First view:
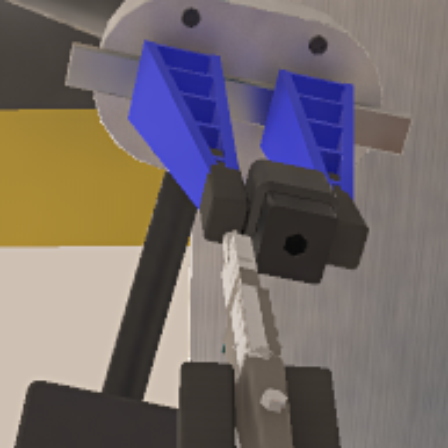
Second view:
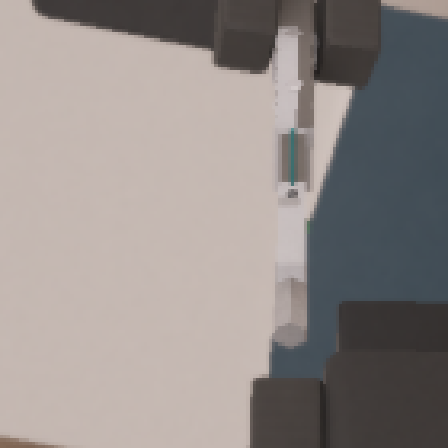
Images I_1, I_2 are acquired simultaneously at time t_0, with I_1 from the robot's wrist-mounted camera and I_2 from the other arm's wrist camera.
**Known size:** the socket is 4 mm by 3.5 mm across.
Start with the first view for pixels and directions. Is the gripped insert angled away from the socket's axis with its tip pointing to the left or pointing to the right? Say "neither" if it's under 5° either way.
neither

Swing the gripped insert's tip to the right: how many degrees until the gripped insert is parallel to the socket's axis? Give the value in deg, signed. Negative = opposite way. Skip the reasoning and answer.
-1

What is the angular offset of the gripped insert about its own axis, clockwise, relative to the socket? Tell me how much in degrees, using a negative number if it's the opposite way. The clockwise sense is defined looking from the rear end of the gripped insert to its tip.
1

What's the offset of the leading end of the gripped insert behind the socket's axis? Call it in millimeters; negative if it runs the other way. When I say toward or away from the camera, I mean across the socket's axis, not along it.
-4.1

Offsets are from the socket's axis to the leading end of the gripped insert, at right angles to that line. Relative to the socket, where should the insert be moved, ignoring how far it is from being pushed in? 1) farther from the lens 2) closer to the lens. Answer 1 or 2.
1

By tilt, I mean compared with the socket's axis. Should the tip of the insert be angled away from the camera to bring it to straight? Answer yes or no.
yes
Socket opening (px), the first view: (295, 245)
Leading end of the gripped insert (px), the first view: (233, 240)
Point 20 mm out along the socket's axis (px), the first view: (312, 291)
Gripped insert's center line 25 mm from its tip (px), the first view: (244, 308)
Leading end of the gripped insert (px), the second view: (290, 335)
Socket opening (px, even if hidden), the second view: (394, 347)
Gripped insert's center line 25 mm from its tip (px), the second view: (293, 172)
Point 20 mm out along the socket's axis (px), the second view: (385, 222)
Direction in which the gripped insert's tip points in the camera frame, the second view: [-0.03, 0.69, -0.73]
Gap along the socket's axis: 0.3 mm
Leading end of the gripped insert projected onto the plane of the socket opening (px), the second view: (290, 337)
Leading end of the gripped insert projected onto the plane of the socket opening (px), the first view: (233, 239)

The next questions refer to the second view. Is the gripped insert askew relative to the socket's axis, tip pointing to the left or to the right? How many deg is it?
1° left

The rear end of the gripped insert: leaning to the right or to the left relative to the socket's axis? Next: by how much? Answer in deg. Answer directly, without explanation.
1° right

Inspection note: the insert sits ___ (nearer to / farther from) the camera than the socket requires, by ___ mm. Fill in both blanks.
Nearer to, 1.8 mm
